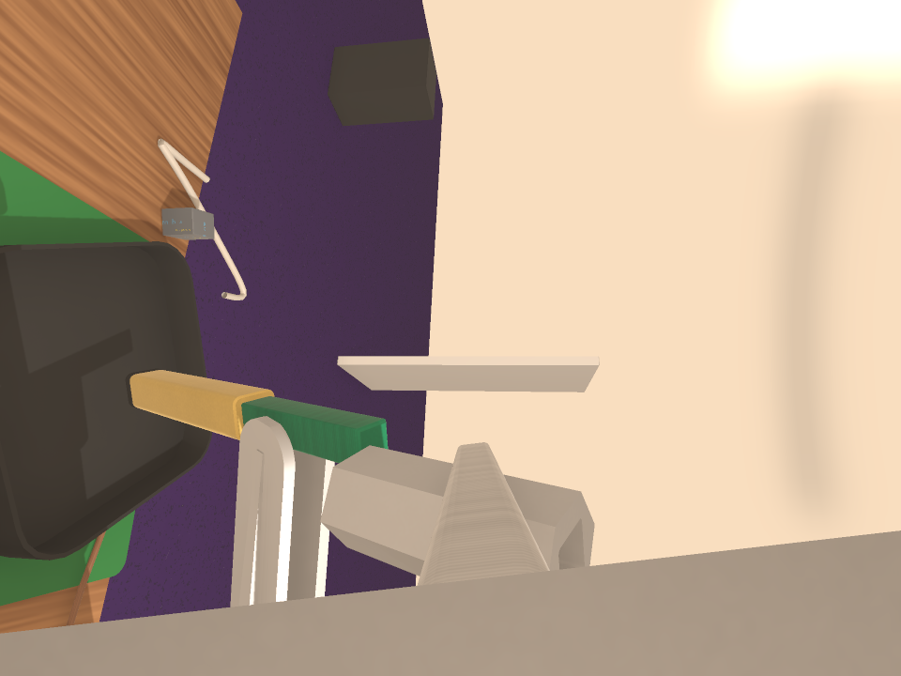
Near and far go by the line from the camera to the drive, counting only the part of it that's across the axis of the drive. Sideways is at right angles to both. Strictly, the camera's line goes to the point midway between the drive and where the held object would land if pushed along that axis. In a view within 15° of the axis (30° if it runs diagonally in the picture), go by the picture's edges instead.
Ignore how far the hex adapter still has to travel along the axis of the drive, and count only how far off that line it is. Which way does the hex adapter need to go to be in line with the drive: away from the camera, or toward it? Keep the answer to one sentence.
It needs to go away from the camera.
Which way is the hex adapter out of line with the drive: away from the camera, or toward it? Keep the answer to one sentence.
It is out of line toward the camera.
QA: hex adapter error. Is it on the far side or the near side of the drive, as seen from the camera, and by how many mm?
Near side, 1.6 mm
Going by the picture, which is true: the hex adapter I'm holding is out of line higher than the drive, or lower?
lower
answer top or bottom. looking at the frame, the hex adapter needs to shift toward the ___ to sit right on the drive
top
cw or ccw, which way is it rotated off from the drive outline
ccw
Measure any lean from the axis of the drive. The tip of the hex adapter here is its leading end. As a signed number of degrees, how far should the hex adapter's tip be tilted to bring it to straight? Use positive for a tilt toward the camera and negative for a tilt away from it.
-2°
